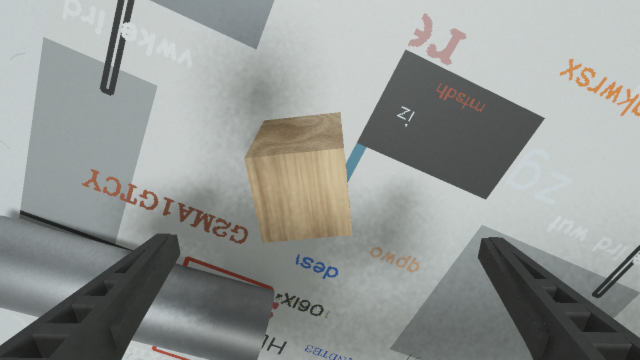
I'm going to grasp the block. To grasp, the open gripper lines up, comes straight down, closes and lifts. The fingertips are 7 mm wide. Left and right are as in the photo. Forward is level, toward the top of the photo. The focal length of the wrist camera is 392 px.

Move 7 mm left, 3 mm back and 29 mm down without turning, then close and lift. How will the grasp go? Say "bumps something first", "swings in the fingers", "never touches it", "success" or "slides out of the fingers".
never touches it

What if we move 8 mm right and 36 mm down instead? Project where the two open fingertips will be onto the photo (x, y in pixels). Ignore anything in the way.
(233, 188) and (466, 190)

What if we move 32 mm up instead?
(128, 328) and (530, 335)

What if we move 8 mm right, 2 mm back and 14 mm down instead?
(220, 223) and (487, 226)

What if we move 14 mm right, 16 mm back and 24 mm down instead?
(248, 243) and (488, 246)

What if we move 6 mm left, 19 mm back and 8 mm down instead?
(177, 278) and (440, 282)

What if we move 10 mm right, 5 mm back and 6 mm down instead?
(220, 246) and (501, 249)

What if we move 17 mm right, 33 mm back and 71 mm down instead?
(275, 217) and (453, 219)
